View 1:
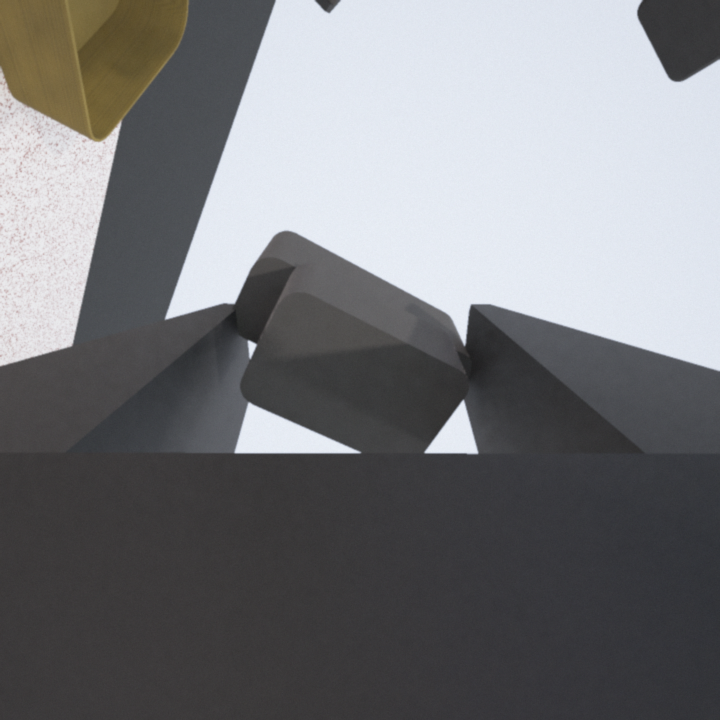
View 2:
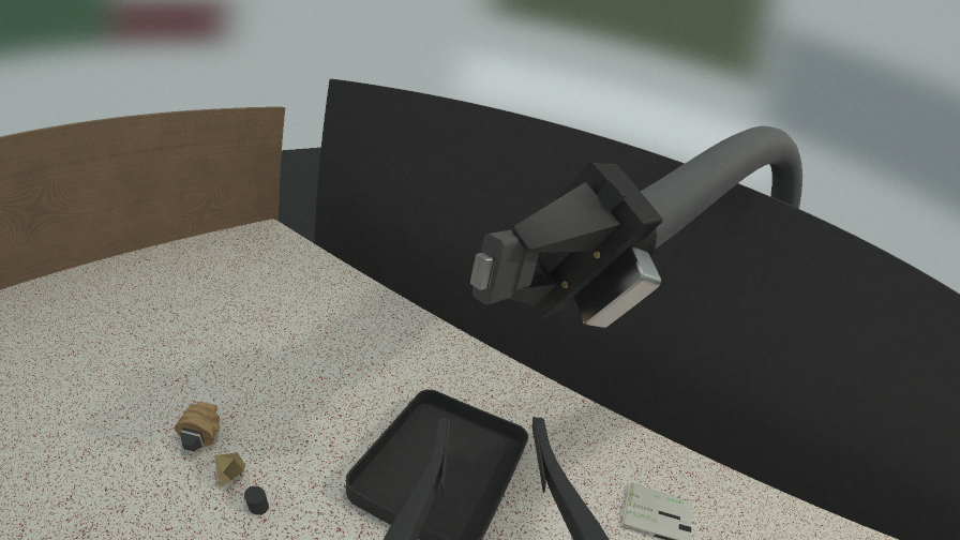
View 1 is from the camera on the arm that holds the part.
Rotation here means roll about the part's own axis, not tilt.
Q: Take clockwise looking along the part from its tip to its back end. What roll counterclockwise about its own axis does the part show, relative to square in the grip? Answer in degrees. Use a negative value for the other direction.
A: 28

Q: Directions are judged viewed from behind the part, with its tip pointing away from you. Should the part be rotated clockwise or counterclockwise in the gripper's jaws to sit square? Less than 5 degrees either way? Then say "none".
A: Counterclockwise

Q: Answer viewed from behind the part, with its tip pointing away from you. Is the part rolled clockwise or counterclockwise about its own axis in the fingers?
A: Clockwise
